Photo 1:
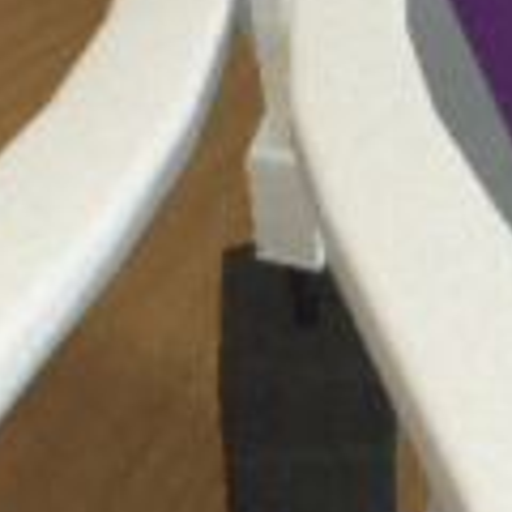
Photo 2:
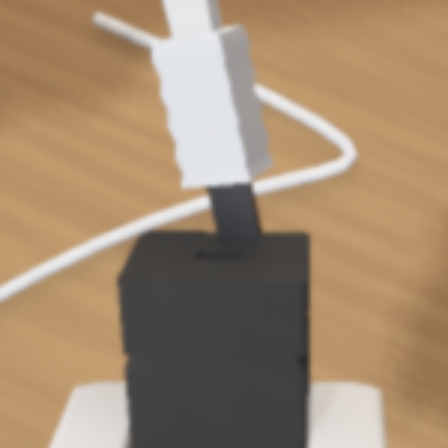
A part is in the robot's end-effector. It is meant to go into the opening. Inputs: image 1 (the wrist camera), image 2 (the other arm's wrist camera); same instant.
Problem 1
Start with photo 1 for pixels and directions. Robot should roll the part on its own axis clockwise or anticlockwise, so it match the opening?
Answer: anticlockwise
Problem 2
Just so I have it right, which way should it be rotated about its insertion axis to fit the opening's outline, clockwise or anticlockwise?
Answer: Anticlockwise
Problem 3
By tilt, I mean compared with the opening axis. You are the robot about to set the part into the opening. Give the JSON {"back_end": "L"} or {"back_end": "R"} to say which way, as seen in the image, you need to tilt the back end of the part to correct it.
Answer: {"back_end": "R"}
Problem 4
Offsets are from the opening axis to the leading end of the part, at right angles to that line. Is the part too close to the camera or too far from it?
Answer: Too far
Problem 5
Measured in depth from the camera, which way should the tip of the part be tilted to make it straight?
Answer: Toward the camera
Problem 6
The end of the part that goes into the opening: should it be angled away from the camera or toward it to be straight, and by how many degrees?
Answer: Toward the camera, 11°
